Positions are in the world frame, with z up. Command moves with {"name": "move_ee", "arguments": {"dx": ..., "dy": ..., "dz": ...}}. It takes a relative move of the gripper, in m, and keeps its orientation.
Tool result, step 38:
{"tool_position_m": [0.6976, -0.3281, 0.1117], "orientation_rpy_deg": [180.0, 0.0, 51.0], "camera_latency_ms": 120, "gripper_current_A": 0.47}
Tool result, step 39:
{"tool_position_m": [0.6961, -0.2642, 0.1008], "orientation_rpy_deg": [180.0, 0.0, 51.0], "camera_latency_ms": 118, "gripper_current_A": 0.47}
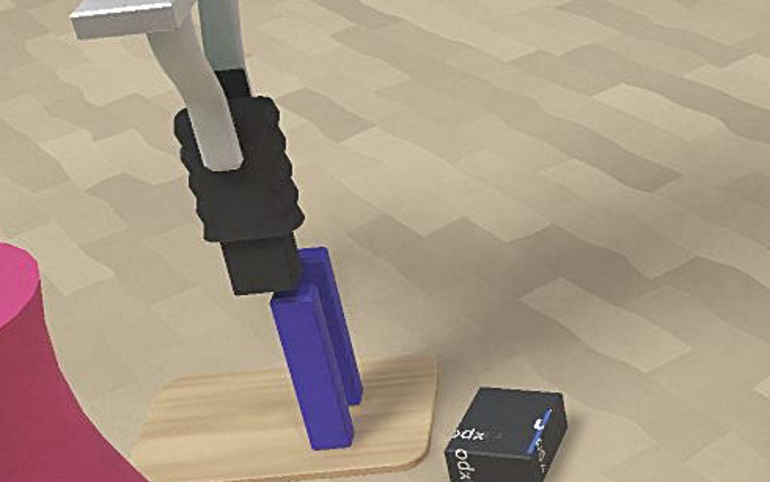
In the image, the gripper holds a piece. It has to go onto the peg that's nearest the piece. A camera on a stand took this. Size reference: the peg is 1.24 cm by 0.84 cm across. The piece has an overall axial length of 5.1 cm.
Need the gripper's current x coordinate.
0.6961 m
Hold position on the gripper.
{"name": "move_ee", "arguments": {"dx": 0.0000, "dy": 0.0000, "dz": 0.0000}}
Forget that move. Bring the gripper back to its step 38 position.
{"name": "move_ee", "arguments": {"dx": 0.0015, "dy": -0.0639, "dz": 0.0109}}
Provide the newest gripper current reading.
0.47 A
